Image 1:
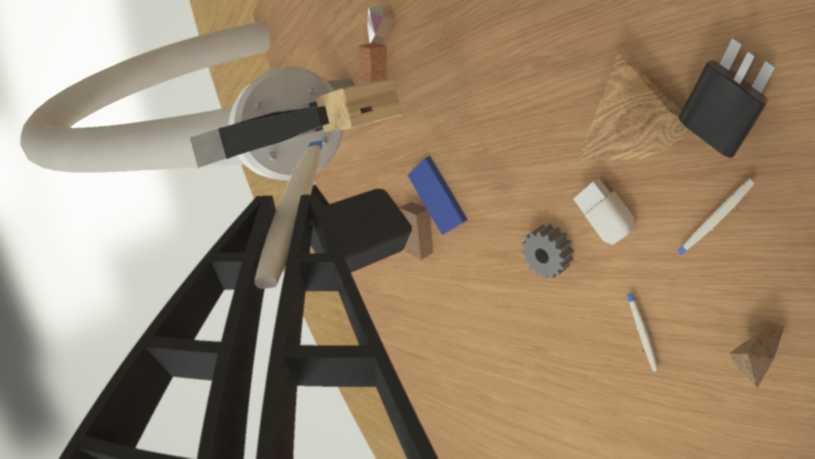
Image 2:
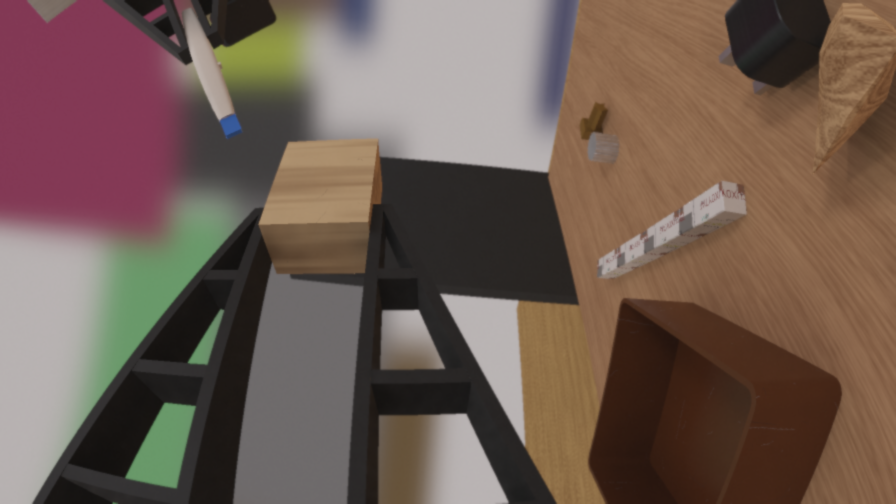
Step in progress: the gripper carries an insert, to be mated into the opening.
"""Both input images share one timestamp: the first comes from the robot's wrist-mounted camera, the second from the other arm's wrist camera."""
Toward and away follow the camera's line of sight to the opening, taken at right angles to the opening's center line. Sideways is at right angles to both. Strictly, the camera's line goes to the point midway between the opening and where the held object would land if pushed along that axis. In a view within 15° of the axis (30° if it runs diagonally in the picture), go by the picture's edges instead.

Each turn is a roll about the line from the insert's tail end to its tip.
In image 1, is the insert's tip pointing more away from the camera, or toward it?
Away
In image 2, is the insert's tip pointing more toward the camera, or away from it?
Toward
